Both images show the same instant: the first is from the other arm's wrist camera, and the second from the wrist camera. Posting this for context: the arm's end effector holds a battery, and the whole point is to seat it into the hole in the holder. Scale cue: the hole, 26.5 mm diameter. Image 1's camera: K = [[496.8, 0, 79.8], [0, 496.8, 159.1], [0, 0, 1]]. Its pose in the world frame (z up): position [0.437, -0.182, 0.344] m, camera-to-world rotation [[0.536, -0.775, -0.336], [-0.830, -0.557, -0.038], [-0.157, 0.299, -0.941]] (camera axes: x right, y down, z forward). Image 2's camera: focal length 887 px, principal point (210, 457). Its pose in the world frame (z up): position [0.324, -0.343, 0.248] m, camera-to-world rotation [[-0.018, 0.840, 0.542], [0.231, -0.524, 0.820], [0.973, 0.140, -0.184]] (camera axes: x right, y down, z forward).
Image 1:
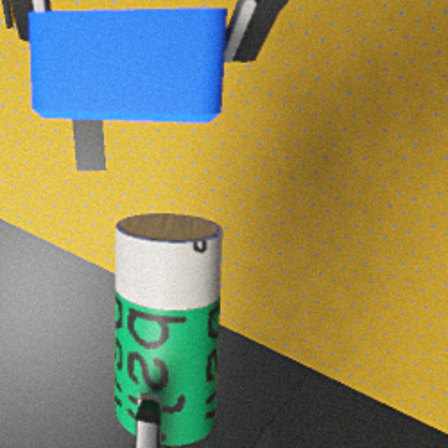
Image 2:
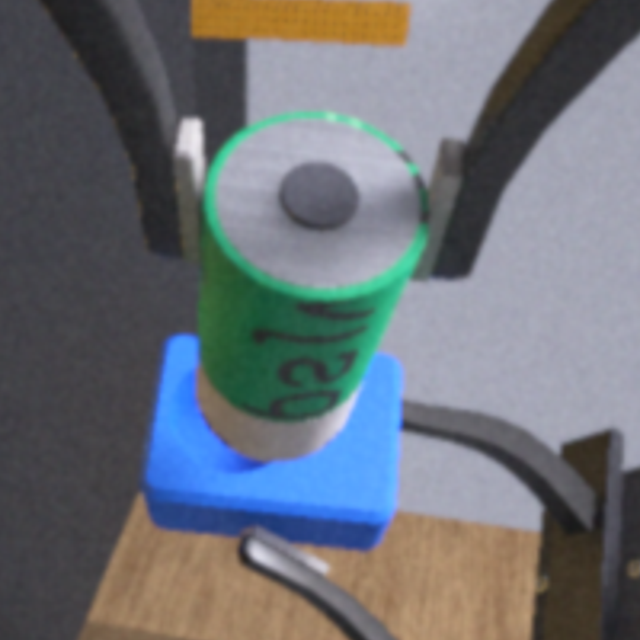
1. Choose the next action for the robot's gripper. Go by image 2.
Swing the battery's tail end 4° left, pivoting on its tip. Shift the battery 7.0 mm left and 10.2 mm to the far side. Then guide it straight in.
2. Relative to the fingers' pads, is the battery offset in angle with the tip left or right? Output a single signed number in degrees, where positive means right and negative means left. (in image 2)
-5
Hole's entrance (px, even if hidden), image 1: (136, 102)
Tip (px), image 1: (168, 225)
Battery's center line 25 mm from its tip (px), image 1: (166, 320)
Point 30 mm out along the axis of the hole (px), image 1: (134, 214)
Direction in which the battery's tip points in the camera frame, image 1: [-0.01, -0.99, -0.15]
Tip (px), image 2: (272, 390)
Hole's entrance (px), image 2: (234, 412)
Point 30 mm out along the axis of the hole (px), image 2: (231, 335)
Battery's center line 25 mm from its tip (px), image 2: (291, 312)
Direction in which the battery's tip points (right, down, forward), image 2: [-0.04, 0.36, 0.93]
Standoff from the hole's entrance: 29.3 mm
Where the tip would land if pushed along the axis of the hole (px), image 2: (268, 459)
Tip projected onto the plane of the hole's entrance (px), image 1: (172, 106)
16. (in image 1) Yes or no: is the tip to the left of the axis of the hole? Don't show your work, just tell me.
No
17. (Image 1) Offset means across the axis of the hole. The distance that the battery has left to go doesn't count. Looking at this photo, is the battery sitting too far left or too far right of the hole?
It's sitting too far right.
